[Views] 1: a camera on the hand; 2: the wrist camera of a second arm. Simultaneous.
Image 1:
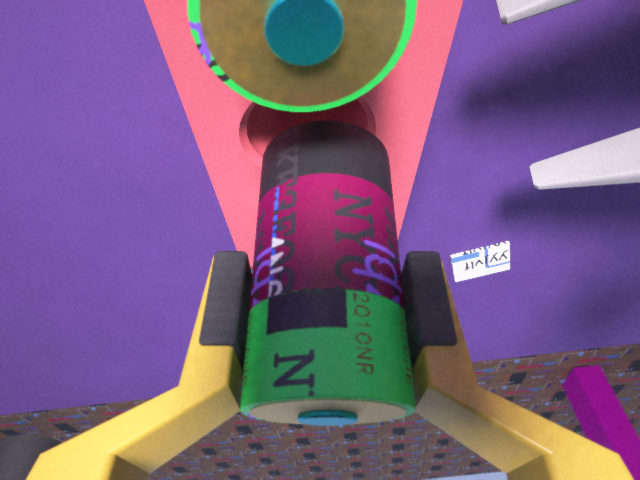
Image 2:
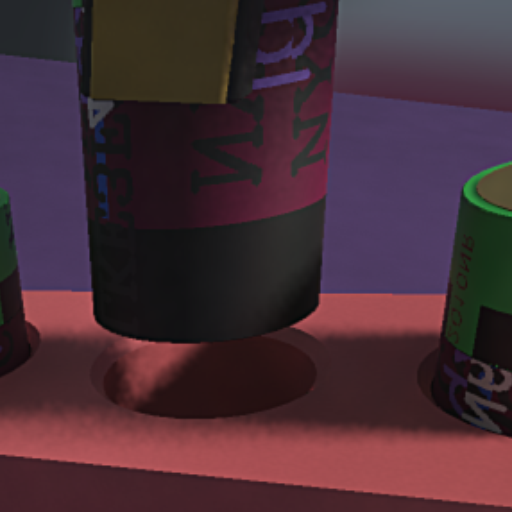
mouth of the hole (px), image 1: [308, 136]
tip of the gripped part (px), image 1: [325, 166]
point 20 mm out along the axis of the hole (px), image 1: [312, 194]
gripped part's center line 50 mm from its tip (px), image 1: [327, 356]
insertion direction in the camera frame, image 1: [-0.07, -0.86, 0.51]
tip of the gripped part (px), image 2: [202, 306]
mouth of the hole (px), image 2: [206, 363]
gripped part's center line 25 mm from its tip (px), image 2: [202, 130]
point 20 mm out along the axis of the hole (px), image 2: [204, 241]
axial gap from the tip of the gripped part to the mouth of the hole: 11.3 mm
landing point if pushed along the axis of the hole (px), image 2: [203, 374]
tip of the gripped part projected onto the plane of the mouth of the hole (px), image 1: [322, 134]
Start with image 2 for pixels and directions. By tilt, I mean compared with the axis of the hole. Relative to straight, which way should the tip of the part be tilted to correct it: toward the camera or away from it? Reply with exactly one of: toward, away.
away
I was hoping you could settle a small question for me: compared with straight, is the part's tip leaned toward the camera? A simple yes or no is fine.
Yes
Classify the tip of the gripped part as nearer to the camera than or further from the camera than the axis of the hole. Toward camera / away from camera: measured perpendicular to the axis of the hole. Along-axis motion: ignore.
nearer
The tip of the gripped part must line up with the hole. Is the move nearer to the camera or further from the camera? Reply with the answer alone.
further
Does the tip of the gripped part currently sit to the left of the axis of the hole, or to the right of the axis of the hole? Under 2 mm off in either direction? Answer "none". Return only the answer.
none
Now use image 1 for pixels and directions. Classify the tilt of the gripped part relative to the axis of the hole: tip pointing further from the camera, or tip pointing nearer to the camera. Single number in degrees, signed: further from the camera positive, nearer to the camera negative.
0
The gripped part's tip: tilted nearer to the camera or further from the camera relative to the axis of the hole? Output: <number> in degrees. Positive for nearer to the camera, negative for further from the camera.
0
